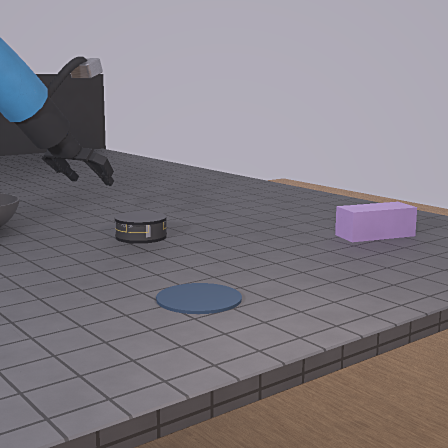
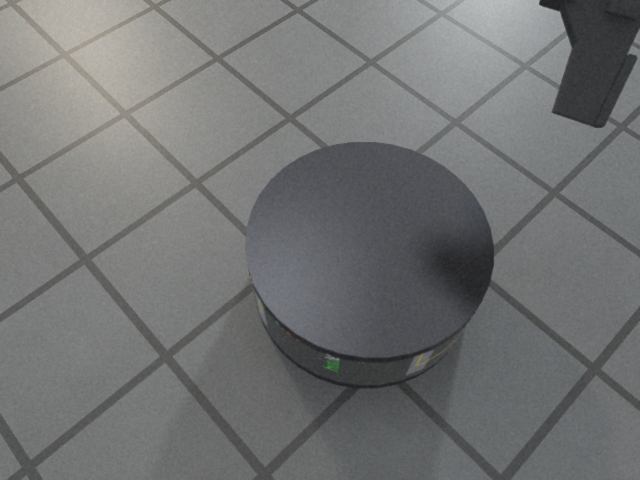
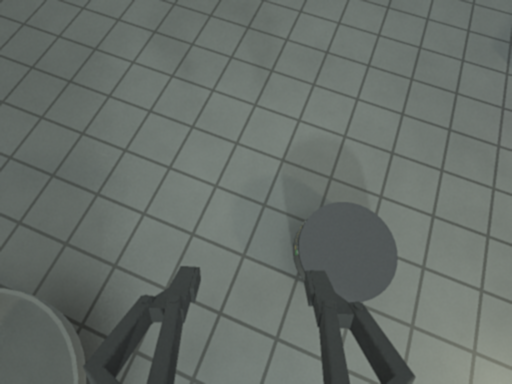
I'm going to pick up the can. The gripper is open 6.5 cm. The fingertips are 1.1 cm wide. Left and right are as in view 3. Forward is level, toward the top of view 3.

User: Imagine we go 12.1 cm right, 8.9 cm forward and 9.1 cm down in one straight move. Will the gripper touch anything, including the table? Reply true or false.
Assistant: true
